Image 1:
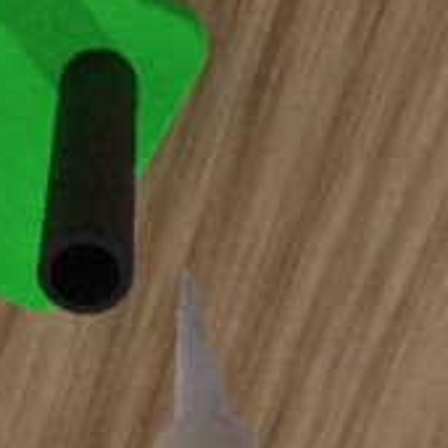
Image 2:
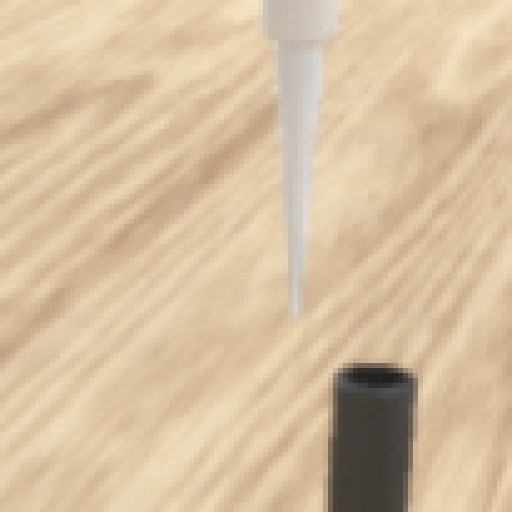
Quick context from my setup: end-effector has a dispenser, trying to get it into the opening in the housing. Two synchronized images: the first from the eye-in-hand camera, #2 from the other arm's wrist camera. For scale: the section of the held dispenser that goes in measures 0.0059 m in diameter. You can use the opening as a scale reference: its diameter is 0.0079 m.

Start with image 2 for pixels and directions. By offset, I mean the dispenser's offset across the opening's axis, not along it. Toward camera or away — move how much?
6 mm away from the camera.
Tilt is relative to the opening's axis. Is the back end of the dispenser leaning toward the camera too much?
Yes
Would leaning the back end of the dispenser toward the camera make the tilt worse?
Yes
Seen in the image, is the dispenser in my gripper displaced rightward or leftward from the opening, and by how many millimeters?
Leftward, 11 mm
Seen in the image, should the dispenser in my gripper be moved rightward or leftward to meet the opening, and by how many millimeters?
Rightward, 11 mm
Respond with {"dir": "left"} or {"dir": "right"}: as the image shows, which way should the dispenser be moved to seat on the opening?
{"dir": "right"}
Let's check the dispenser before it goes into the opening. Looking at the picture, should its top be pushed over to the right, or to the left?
Right
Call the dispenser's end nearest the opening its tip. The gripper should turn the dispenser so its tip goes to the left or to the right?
So the tip goes to the left.
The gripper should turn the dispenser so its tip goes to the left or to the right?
So the tip goes to the left.
